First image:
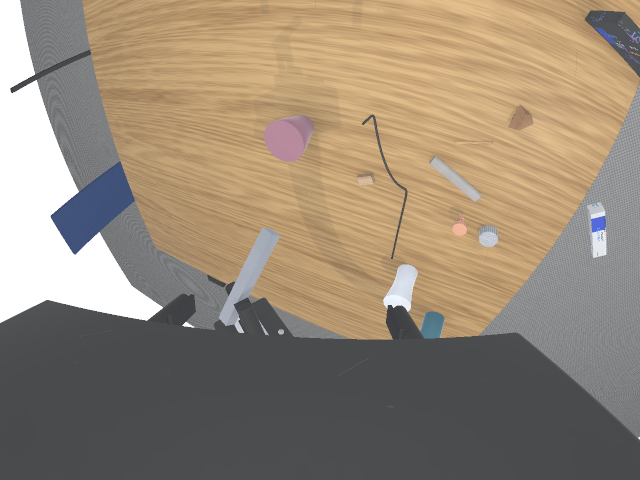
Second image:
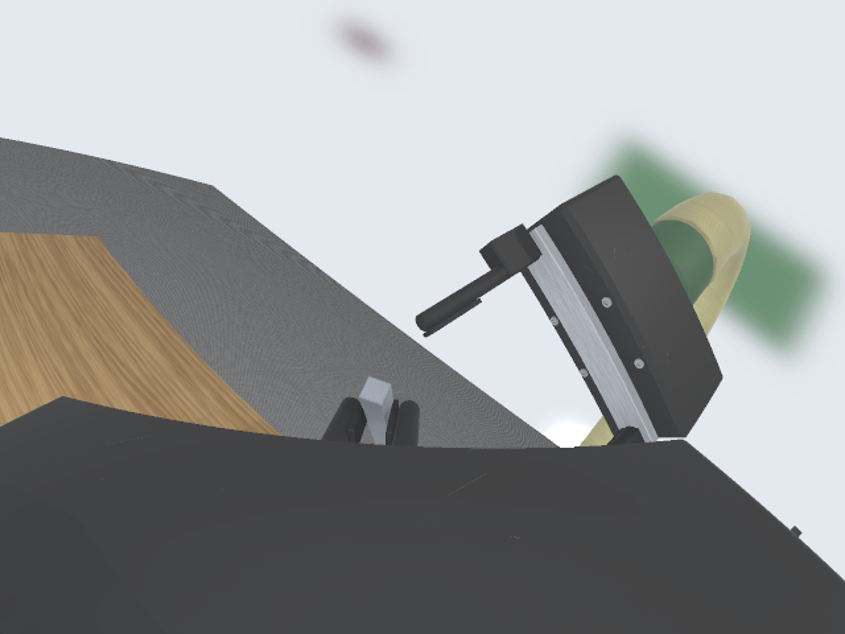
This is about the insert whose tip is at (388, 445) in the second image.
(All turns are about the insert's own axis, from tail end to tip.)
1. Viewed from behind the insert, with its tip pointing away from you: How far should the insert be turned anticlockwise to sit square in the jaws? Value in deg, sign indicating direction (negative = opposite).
18

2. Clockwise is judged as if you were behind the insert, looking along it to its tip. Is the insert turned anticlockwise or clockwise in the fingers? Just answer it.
clockwise

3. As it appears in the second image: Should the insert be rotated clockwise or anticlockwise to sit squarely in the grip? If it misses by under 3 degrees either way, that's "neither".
anticlockwise

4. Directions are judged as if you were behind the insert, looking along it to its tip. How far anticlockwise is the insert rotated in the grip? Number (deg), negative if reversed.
-18
